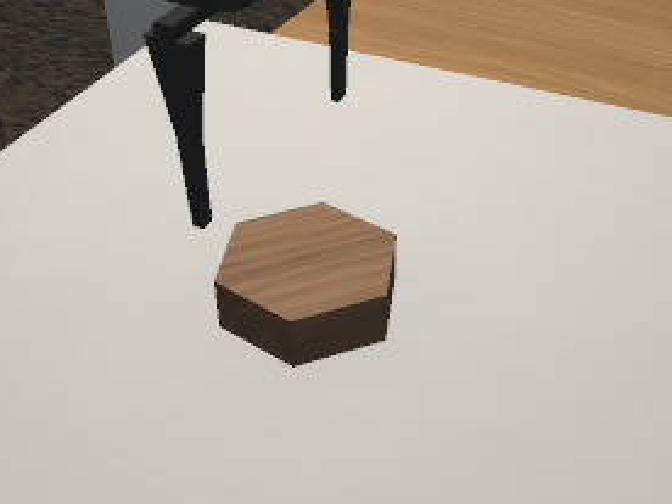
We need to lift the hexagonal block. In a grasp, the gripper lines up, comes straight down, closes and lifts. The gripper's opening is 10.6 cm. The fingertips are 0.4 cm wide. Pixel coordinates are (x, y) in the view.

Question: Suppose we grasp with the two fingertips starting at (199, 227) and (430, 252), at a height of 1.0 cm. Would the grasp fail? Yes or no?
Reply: Yes
